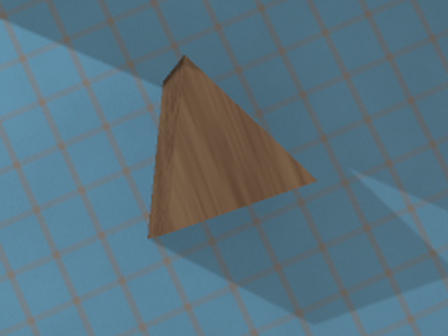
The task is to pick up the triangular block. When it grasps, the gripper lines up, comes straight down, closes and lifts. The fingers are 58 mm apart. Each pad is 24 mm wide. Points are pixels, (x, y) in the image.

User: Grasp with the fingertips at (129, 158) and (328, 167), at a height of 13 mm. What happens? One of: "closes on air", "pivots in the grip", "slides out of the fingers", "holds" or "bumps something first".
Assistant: holds
